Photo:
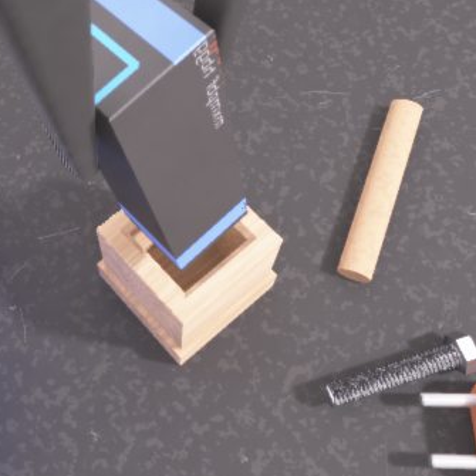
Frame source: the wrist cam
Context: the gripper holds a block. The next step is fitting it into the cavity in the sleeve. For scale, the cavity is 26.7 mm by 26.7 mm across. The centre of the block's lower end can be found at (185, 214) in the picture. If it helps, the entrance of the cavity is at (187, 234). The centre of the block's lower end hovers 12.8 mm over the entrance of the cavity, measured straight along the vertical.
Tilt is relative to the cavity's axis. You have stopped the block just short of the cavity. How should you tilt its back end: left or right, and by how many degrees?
Right, 10°

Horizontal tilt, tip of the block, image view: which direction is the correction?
Left

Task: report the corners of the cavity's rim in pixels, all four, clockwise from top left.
(128, 230), (190, 180), (248, 237), (184, 290)

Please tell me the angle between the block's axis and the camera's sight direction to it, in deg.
25°

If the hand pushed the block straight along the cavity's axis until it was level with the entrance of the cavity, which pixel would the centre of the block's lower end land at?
(184, 231)

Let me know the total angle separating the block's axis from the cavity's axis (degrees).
10°
